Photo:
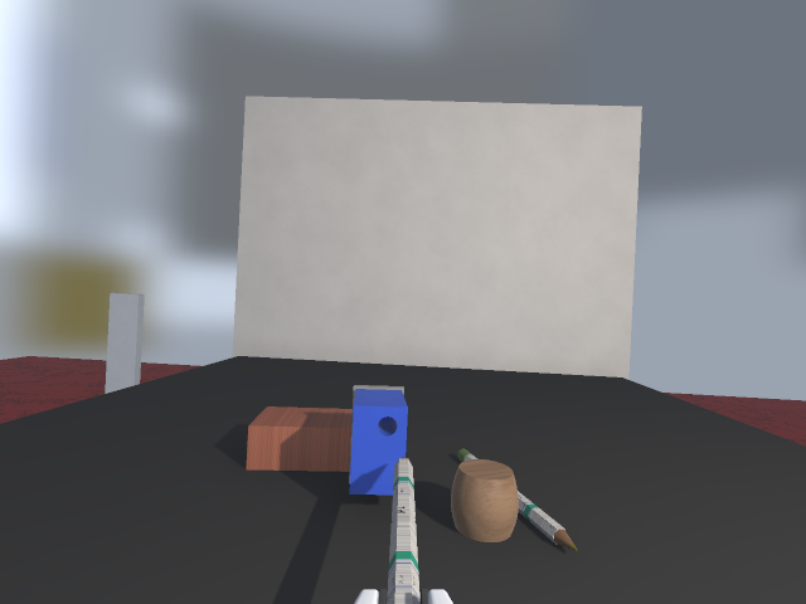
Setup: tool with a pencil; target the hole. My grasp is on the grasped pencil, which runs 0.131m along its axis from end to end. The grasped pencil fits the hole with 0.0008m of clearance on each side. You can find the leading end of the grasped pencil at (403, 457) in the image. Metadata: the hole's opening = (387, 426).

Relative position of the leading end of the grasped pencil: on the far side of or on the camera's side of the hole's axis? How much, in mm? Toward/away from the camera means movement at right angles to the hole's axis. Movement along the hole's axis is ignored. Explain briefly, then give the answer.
Leading end at (403, 457), hole at (387, 426)
Gap along the axis ≈ 10.9 mm
Pushed straight in, it lands at (401, 450)
Its miss has a component of 26.4 px away from the camera
Scale that way ≈ 1.8 px/mm
Offset = 26.4 / 1.8 = 14.7 mm
Answer: 14.7 mm to the far side
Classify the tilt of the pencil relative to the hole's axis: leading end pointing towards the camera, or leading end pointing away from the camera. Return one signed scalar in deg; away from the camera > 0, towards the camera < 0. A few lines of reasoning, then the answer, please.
Leading end at (403, 457)
50 mm back along its center line: (403, 501)
If it were straight, that would be at (413, 501)
The difference has a component of 2.2 px towards the camera
At about 2.41 px/mm, that's 2.2 / 2.41 = 0.9 mm
Its rear end leans asin(0.9 / 50) = 1° that way, so its leading end points away from the camera
Answer: 1
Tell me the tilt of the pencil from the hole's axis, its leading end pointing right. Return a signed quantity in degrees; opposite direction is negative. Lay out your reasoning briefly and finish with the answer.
Leading end at (403, 457)
50 mm back along its center line: (403, 501)
If it were straight, that would be at (413, 501)
The difference has a component of 10.0 px left
At about 2.44 px/mm, that's 10.0 / 2.44 = 4.1 mm
Its rear end leans asin(4.1 / 50) = 5° that way, so its leading end points right
Answer: 5
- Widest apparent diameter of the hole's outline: 19 px
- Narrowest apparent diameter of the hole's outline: 19 px
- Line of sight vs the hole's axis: 17°
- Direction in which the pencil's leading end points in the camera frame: [0.00, 0.00, 1.00]
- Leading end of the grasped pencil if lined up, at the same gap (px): (388, 432)
